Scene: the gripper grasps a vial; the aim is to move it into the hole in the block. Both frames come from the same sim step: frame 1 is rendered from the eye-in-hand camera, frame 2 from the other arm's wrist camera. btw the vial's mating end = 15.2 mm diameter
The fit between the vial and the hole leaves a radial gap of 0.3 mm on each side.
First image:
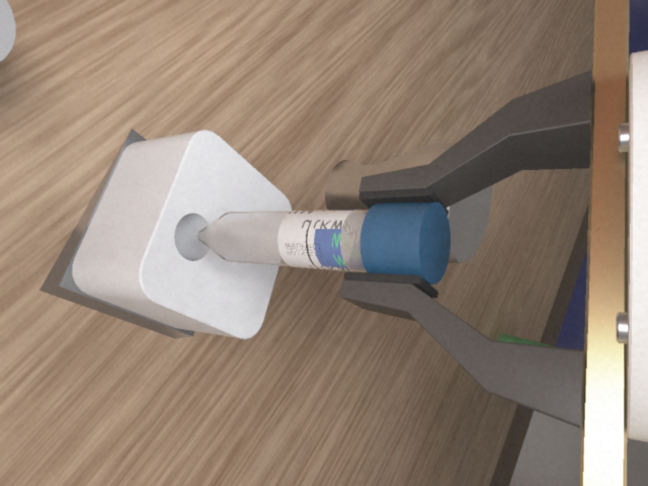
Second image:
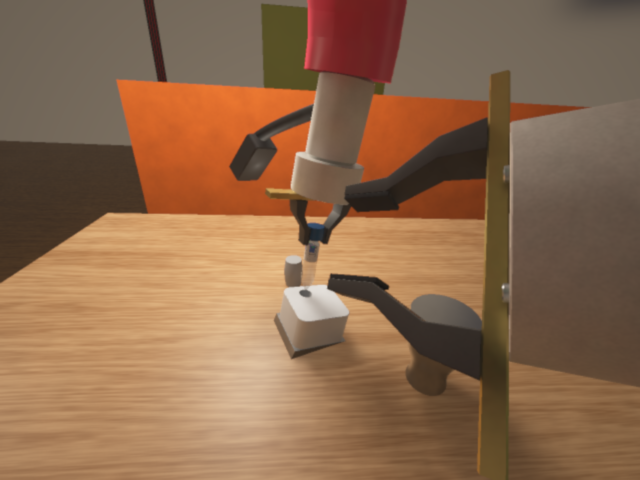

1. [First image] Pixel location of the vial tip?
(202, 235)
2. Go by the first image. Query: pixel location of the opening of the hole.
(193, 237)
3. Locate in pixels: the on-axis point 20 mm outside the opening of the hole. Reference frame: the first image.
(239, 237)
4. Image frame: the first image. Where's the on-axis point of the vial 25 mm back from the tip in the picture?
(259, 237)
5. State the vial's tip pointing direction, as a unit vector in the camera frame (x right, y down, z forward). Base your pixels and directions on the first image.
[-0.81, -0.03, 0.58]
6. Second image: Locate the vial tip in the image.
(305, 289)
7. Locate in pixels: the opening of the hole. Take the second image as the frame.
(305, 293)
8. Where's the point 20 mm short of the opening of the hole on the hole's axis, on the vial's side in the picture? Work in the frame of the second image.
(308, 278)
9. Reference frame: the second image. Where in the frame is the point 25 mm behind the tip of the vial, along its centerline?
(308, 270)
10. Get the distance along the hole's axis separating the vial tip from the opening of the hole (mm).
5
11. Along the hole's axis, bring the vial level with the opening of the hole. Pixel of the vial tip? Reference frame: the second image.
(305, 292)
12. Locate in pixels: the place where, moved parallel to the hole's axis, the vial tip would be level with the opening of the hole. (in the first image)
(191, 235)
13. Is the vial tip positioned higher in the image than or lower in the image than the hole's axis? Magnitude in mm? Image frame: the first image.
0 mm
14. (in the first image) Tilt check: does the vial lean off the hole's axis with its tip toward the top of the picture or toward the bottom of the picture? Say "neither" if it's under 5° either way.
neither
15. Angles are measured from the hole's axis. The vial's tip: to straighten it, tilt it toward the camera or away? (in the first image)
Toward, by 3°.
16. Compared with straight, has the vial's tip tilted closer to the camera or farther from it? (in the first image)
Farther from the camera.
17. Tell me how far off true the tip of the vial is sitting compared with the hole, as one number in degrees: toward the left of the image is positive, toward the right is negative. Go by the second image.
-3°
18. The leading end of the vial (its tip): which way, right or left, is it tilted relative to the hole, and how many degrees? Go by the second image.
Right, 3°
